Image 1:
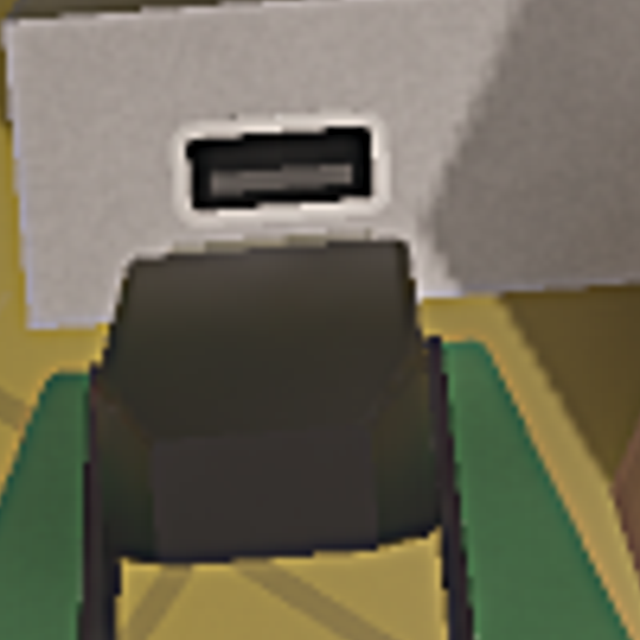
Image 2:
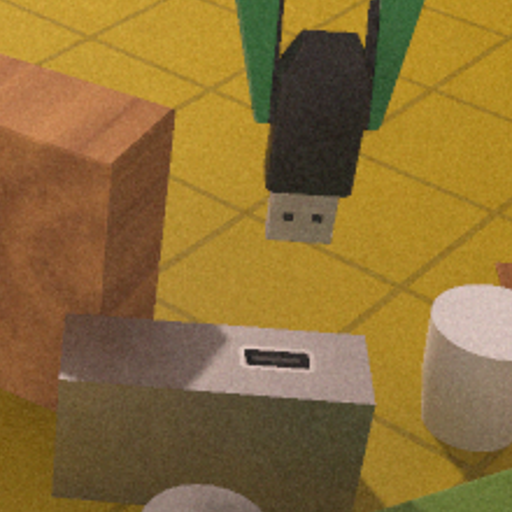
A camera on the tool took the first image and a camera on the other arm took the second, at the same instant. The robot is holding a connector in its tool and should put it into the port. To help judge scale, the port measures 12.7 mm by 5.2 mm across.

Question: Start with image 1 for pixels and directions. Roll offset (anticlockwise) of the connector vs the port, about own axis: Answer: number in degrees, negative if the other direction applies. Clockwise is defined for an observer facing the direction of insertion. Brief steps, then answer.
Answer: Across its tip, its midline runs from (173, 281) to (378, 265)
Matched to the port, that would run from (173, 281) to (378, 265)
So it's rolled about 0°
Answer: 0
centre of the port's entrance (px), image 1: (280, 168)
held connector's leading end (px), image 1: (276, 273)
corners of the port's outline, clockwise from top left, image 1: (185, 138), (370, 124), (375, 198), (191, 212)
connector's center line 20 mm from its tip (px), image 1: (271, 365)
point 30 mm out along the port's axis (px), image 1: (275, 273)
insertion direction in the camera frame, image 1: [-0.01, -0.06, 1.00]
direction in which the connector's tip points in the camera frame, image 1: [0.00, -0.06, 1.00]
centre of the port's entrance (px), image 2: (277, 359)
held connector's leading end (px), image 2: (297, 236)
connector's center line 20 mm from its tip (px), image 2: (312, 145)
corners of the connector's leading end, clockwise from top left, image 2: (264, 227), (329, 231), (330, 245), (265, 240)
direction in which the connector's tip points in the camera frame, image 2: [0.00, 0.81, 0.59]
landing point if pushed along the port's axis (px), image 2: (276, 359)
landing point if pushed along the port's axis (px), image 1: (281, 169)
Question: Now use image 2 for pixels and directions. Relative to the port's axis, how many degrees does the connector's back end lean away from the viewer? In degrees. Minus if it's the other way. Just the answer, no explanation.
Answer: 0
